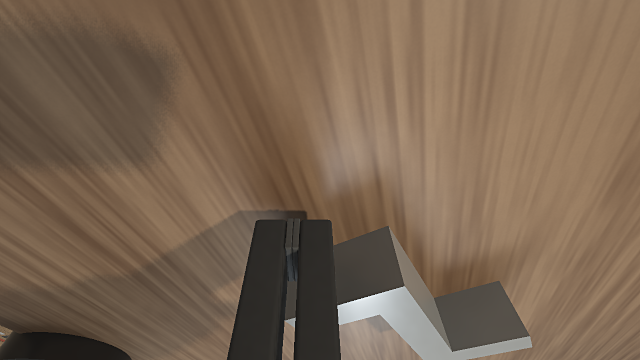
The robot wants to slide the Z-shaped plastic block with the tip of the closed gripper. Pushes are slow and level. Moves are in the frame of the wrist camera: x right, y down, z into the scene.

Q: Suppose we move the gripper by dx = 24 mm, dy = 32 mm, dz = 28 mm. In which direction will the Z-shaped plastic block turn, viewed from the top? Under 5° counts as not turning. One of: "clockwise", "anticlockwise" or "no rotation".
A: anticlockwise

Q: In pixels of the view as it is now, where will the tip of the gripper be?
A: (344, 287)

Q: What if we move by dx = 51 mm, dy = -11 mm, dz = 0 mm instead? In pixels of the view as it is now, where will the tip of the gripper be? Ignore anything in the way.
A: (413, 209)

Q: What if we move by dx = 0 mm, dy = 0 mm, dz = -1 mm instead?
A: (293, 236)

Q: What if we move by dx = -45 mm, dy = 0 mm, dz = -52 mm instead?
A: (90, 278)
